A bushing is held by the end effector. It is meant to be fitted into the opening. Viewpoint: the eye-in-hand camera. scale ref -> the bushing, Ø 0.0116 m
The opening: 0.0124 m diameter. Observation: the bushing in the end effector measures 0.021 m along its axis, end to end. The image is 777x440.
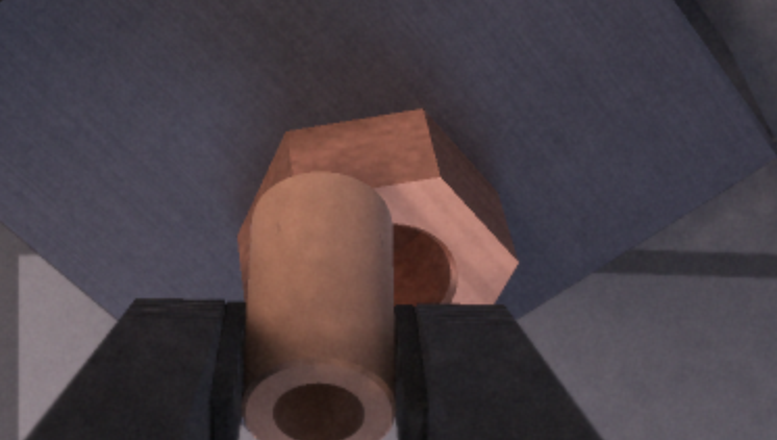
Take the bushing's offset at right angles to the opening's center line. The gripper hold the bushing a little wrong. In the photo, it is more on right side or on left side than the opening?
Left side
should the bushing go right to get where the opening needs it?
yes
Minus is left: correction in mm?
4.1 mm
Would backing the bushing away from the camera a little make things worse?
No
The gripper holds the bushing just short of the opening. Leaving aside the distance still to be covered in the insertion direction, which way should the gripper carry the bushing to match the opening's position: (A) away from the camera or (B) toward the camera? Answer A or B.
A
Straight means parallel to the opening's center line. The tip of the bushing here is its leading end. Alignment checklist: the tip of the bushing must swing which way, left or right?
left
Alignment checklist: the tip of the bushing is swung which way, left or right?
right
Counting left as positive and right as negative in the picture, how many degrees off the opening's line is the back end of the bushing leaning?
7.2°
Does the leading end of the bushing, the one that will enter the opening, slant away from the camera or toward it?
toward
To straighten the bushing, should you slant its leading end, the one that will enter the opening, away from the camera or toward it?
away
